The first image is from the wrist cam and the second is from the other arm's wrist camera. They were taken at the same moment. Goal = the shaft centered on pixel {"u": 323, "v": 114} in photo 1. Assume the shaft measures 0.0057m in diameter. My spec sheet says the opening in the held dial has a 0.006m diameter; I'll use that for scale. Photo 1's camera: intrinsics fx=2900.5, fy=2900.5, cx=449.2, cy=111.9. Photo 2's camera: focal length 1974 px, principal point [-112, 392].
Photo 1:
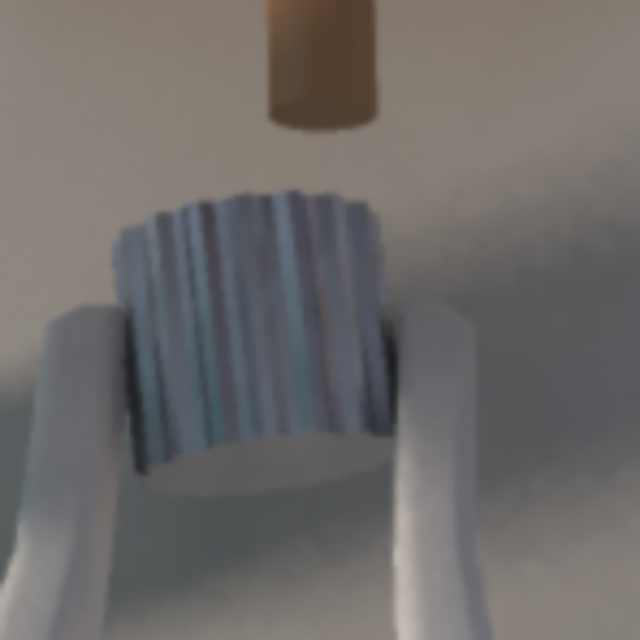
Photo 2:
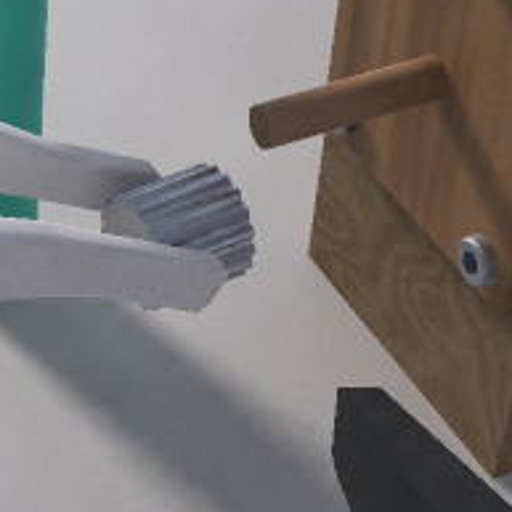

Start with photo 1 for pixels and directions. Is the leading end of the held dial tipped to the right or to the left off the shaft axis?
Left

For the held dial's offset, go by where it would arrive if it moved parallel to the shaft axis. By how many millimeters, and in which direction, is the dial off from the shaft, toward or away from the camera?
18.8 mm away from the camera

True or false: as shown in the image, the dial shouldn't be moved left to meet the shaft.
True

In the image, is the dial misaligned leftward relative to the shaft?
Yes
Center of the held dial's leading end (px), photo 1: [245, 232]
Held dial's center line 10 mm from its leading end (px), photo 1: [265, 399]
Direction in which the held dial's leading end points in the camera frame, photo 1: [-0.13, -0.94, 0.31]
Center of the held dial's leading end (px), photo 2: [221, 219]
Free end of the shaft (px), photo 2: [260, 127]
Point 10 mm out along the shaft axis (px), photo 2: [186, 148]
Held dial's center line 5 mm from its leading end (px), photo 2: [189, 231]
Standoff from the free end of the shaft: 0.9 mm
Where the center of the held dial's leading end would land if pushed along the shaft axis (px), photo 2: [228, 217]
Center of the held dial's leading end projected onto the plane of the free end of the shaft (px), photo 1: [245, 216]

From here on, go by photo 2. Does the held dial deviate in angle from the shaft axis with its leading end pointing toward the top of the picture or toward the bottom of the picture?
Up

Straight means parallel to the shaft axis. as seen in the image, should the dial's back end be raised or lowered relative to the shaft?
it should be raised.
